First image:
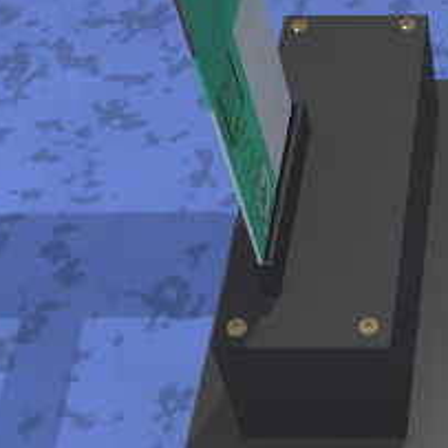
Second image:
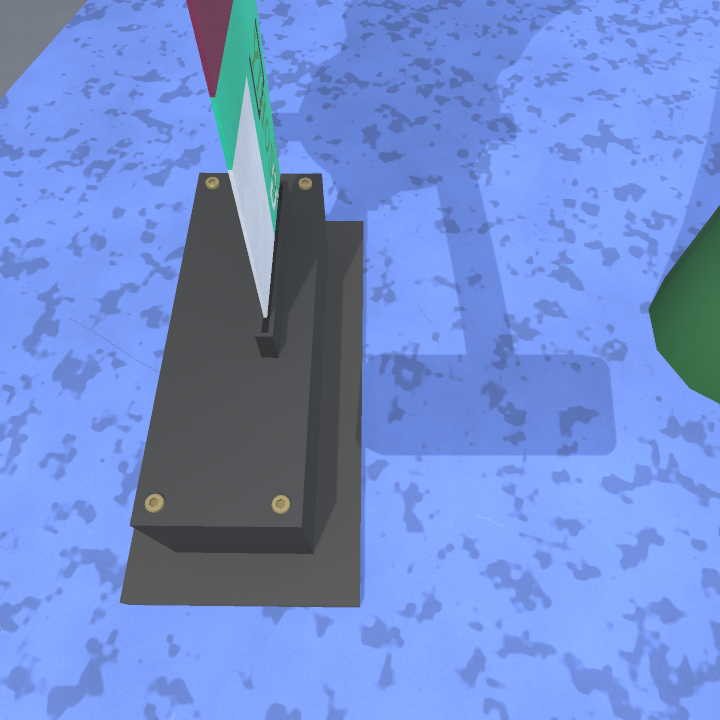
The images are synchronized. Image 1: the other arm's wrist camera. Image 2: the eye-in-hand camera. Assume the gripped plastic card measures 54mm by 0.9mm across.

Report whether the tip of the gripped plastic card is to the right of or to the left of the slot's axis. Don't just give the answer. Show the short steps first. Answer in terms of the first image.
Tip at (276, 180), slot at (279, 177)
Gap along the axis ≈ 1.6 mm
Pushed straight in, it lands at (277, 185)
Its miss has a component of 3.9 px left
Scale that way ≈ 4.0 px/mm
Offset = 3.9 / 4.0 = 1.0 mm
So: Left

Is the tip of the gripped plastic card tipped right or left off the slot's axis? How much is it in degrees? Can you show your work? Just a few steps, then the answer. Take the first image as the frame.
Tip at (276, 180)
50 mm back along its center line: (233, 31)
If it were straight, that would be at (237, 29)
The difference has a component of 4.3 px left
At about 4.52 px/mm, that's 4.3 / 4.52 = 1.0 mm
Its top leans asin(1.0 / 50) = 1° that way, so its tip points right
So: 1 degree right

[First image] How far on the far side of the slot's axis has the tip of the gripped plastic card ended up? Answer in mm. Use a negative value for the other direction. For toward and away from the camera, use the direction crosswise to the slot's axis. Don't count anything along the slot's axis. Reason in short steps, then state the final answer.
The first image: tip at (276, 180), slot at (279, 177)
The second image: tip at (272, 241), slot at (272, 252)
Let g be the gap along the axis, d the offset away from the first image's camera, and s the offset to the right in the first image
s ≈ -1.0 mm
In the first image it looks -0.8 mm out along the axis: 0.7 g + 0.71 d = -0.8
In the second image it looks 3.1 mm out along the axis: 0.64 g - 0.76 d - 0.06 s = 3.1
Solving: g = 1.6 mm, d = -2.7 mm
So: -2.7

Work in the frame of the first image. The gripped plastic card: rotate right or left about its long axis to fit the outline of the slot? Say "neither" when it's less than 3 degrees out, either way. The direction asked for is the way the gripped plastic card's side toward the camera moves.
neither
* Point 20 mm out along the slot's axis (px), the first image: (265, 121)
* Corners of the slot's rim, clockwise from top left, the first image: (291, 104), (296, 104), (266, 257), (259, 257)
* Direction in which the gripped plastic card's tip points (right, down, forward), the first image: [0.05, 0.65, 0.75]
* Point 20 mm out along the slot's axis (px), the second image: (262, 203)
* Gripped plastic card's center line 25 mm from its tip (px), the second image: (261, 175)
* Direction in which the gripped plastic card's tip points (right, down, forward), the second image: [-0.02, 0.47, 0.88]
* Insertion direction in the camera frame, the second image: [0.00, 0.46, 0.89]
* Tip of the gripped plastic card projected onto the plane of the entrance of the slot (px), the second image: (273, 244)

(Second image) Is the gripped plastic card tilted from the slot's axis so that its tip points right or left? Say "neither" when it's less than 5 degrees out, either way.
neither

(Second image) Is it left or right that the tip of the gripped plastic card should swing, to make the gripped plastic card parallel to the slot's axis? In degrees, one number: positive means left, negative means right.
-1
